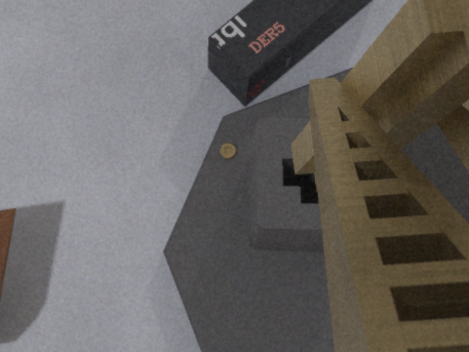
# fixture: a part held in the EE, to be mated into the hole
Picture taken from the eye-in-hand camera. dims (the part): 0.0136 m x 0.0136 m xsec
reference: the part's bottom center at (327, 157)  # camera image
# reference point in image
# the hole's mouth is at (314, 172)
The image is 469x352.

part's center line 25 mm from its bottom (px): (362, 122)
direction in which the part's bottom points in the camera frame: [0.04, 0.32, 0.95]
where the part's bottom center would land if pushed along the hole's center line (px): (314, 179)
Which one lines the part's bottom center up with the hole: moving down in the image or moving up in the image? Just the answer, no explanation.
up
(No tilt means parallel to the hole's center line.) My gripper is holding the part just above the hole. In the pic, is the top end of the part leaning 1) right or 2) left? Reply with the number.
1
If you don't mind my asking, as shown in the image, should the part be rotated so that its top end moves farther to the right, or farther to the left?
Its top end should move 6° farther to the left.
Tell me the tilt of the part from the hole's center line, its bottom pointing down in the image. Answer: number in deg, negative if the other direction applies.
0
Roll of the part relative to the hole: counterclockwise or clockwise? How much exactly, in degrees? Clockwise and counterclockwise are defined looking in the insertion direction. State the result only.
7 degrees counterclockwise
